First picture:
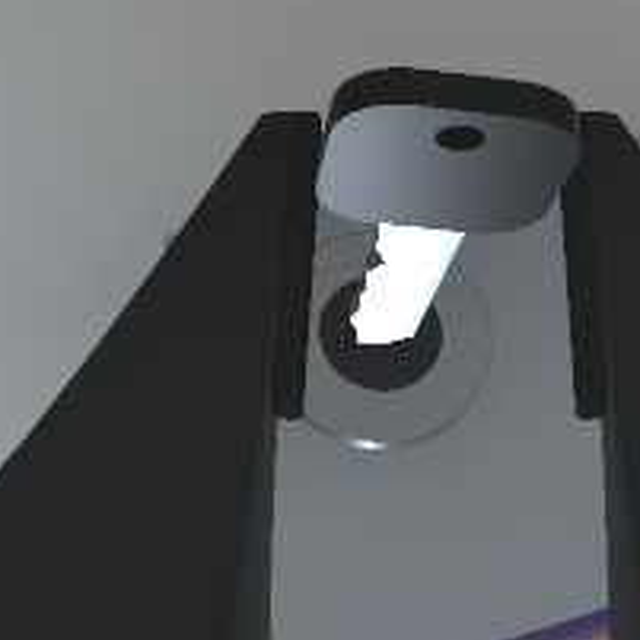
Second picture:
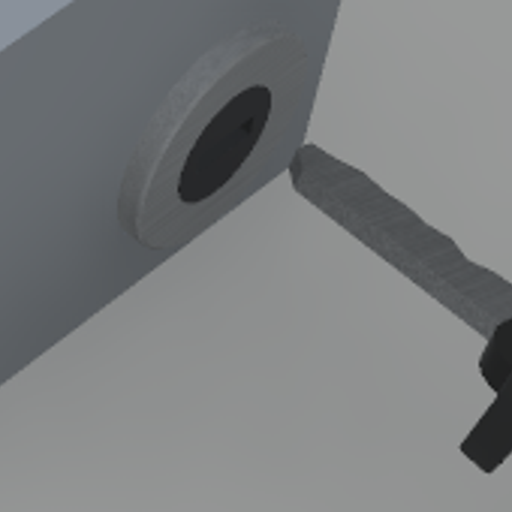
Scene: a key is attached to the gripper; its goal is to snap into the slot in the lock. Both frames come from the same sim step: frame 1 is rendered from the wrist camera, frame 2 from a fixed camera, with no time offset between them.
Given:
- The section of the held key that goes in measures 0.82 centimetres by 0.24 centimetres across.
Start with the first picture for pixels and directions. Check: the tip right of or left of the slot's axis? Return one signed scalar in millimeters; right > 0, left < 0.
-1.1
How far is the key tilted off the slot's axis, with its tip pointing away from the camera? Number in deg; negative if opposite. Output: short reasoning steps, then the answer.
Tip at (370, 332)
30 mm back along its center line: (423, 208)
If it were straight, that would be at (408, 210)
The difference has a component of 6.8 px farther from the camera
At about 10.04 px/mm, that's 6.8 / 10.04 = 0.7 mm
Its tail end leans asin(0.7 / 30) = 1° that way, so its tip points closer to the camera
So: -1
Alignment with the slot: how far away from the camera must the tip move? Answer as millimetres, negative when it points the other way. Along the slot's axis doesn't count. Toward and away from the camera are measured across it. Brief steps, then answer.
The first picture: tip at (370, 332), slot at (380, 332)
The second picture: tip at (300, 154), slot at (224, 144)
Let g be the gap along the axis, d the offset away from the first picture's camera, and s the offset to the right in the first picture
s ≈ -1.1 mm
In the first picture it looks -0.4 mm out along the axis: 0.38 g + 0.93 d + 0.01 s = -0.4
In the second picture it looks 6.8 mm out along the axis: 0.93 g + 0.1 d - 0.35 s = 6.8
Solving: g = 7.3 mm, d = -3.4 mm
So: 3.4
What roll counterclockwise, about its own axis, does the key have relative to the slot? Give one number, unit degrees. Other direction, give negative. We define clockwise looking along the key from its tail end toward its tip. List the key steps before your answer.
Across its tip, its midline runs from (358, 331) to (381, 334)
Matched to the slot, that would run from (359, 335) to (381, 330)
So it's rolled about 19° clockwise
So: -19
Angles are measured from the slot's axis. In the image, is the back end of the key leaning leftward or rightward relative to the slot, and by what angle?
Rightward, 2°
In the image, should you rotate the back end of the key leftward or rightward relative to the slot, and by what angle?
Leftward, 2°
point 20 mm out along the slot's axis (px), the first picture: (404, 261)
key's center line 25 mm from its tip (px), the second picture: (486, 298)
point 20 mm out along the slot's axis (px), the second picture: (375, 253)
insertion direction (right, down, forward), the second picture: [-0.71, -0.60, 0.36]
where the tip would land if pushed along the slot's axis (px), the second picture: (246, 116)
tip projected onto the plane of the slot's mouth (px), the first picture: (363, 355)
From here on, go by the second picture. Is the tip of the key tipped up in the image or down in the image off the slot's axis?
up
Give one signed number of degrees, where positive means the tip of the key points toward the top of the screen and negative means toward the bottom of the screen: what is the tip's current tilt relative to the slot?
2
